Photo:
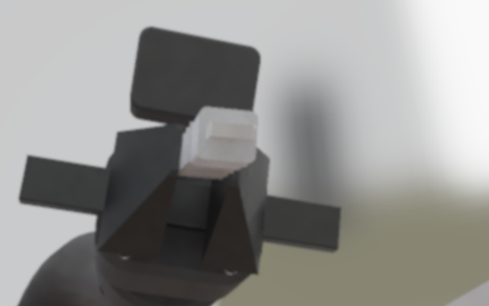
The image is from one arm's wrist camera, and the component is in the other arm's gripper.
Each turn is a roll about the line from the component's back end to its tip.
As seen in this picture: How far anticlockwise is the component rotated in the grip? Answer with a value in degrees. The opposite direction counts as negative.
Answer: +5

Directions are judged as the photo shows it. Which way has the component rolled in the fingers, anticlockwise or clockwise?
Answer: anticlockwise
